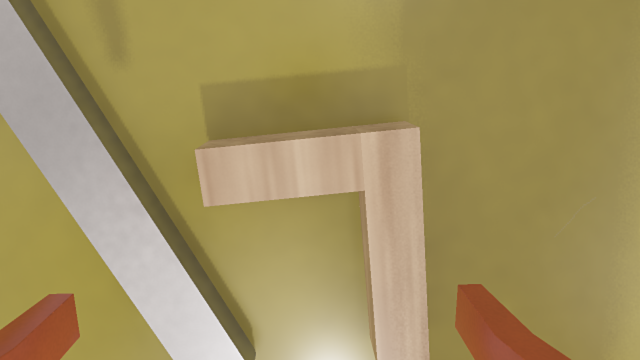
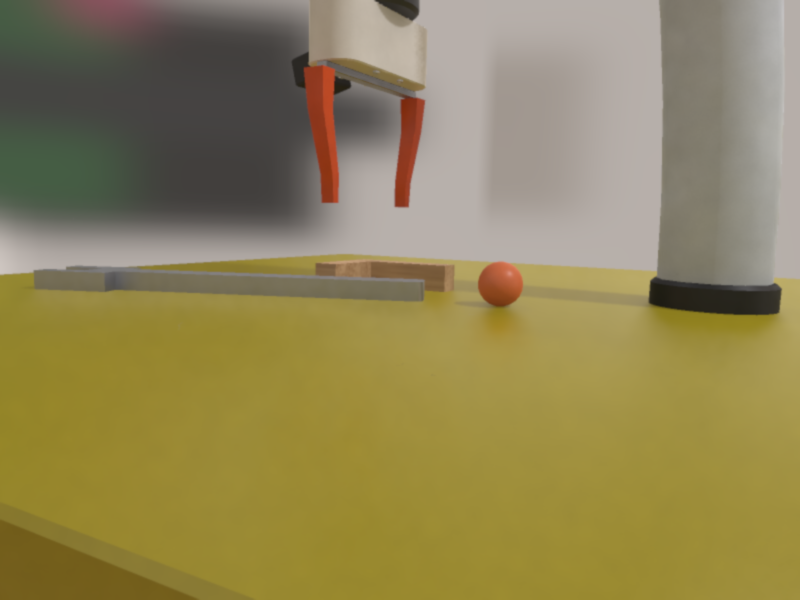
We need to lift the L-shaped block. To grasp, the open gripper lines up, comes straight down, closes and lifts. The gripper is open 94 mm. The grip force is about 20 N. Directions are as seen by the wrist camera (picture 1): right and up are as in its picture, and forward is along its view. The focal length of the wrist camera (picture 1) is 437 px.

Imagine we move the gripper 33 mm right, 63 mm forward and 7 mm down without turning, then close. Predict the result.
It's held firmly, and lifts cleanly.

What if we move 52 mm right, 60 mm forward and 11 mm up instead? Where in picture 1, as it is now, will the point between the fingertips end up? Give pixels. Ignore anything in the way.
[421, 236]

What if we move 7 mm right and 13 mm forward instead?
[299, 297]
